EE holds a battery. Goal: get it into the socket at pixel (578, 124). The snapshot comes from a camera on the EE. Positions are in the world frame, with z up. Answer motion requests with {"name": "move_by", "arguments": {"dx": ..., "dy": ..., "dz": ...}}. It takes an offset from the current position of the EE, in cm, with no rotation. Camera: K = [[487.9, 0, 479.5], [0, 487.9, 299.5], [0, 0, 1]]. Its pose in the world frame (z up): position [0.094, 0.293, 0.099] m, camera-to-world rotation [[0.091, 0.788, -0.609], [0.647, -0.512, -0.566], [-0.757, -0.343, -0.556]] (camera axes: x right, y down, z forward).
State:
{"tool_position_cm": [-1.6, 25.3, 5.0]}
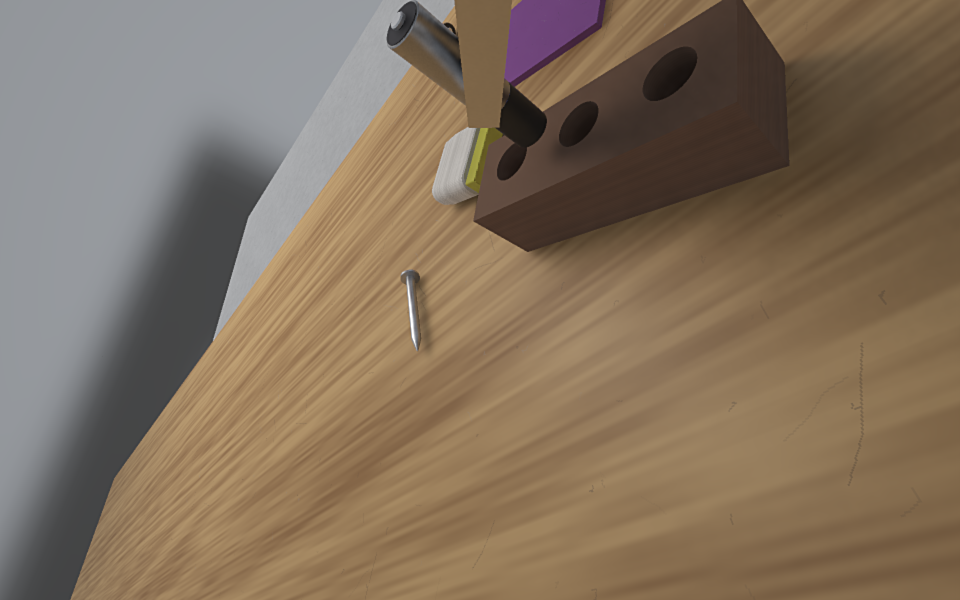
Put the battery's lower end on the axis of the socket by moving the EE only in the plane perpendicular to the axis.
{"name": "move_by", "arguments": {"dx": 0.2, "dy": 0.9, "dz": 0.0}}
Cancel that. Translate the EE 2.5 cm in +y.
{"name": "move_by", "arguments": {"dx": 0.0, "dy": 2.5, "dz": 0.0}}
